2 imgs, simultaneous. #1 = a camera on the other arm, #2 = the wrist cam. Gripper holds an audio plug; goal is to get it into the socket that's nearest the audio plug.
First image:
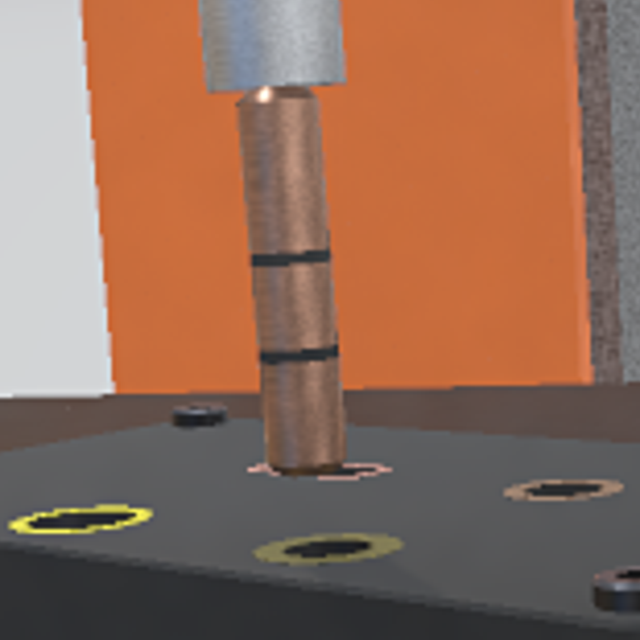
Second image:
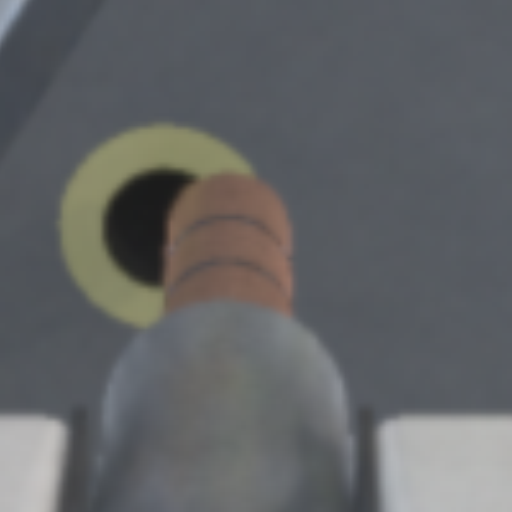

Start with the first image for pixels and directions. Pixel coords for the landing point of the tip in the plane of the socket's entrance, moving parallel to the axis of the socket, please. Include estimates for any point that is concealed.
(313, 540)
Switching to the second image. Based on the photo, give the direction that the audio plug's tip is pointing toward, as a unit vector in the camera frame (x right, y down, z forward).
[-0.01, -0.40, 0.92]
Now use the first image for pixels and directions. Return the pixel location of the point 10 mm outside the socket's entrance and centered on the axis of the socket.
(319, 421)
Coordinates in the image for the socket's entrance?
(328, 548)
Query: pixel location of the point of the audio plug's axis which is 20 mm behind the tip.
(287, 218)
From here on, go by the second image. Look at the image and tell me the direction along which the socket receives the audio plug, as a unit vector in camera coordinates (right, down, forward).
[0.00, -0.41, 0.91]
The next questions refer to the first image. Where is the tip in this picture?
(308, 472)
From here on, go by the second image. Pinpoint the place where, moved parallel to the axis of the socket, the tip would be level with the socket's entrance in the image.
(230, 195)
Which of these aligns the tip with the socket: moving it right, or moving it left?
left
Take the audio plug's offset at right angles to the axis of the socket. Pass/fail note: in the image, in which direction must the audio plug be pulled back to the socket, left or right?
Left
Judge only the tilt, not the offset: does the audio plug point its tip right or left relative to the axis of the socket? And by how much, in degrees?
0.5 deg left
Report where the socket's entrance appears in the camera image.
(165, 229)
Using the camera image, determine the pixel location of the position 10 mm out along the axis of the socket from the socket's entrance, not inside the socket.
(159, 286)
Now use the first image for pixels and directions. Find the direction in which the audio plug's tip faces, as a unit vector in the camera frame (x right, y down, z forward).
[0.07, 0.98, 0.16]
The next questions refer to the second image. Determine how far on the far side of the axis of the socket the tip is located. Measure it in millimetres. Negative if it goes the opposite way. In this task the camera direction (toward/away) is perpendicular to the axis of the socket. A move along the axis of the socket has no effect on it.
-2.2
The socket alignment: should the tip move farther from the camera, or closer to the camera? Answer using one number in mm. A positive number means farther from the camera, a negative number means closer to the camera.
2.2
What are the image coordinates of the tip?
(229, 225)
